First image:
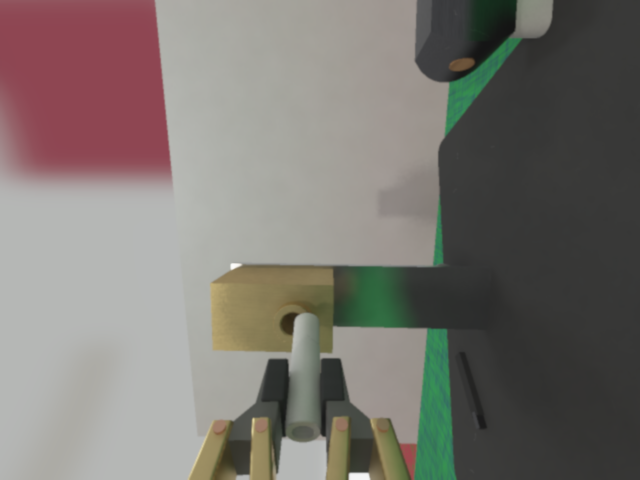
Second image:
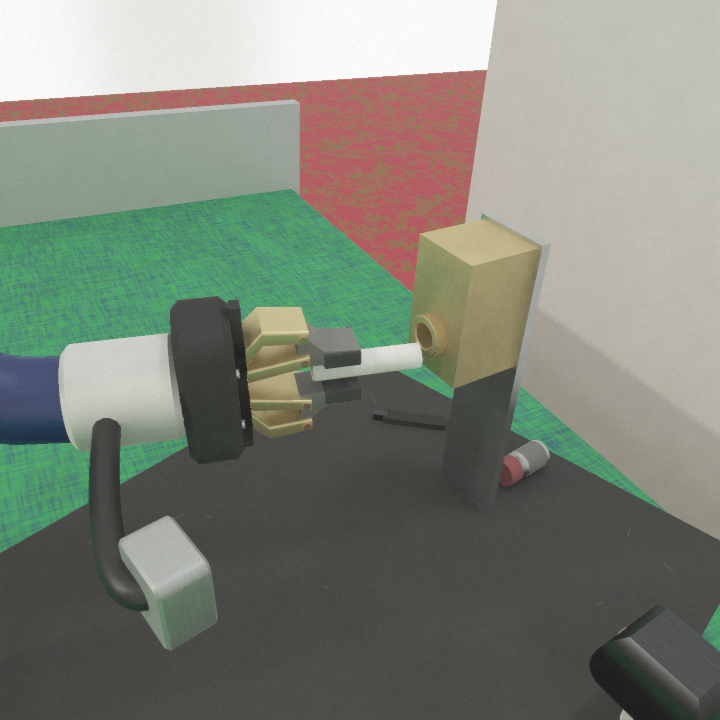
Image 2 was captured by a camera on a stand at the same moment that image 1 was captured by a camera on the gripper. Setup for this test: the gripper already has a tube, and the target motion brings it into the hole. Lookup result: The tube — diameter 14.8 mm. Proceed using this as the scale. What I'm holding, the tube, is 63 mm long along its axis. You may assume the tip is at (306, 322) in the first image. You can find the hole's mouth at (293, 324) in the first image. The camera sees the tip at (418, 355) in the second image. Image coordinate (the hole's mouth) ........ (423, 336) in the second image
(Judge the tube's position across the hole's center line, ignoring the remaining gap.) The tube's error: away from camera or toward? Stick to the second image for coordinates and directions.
Away from the camera.
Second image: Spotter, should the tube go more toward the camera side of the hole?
Yes
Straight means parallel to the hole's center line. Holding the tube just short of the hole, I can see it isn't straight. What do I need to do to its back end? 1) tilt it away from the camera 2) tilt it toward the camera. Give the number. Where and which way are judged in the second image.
2
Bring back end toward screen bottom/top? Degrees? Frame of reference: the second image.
Toward screen bottom, 10.4°
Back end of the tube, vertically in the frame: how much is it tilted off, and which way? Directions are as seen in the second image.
10.4°, up
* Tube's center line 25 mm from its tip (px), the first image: (305, 356)
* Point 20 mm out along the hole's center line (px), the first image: (288, 339)
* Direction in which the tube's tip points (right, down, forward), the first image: [-0.02, -0.45, 0.89]
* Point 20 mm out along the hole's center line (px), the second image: (395, 345)
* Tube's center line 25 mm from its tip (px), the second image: (376, 360)
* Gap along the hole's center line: 5.2 mm
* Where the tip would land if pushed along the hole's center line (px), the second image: (425, 352)
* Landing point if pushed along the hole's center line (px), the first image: (307, 319)
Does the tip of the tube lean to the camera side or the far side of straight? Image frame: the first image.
It leans to the camera side, by 18.8°.
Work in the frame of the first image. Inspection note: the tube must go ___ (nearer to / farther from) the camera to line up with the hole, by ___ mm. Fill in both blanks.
Farther from, 5.8 mm
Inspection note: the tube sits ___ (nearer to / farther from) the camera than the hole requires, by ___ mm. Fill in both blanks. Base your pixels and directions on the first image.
Nearer to, 5.8 mm
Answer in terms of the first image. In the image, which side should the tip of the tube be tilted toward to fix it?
Right
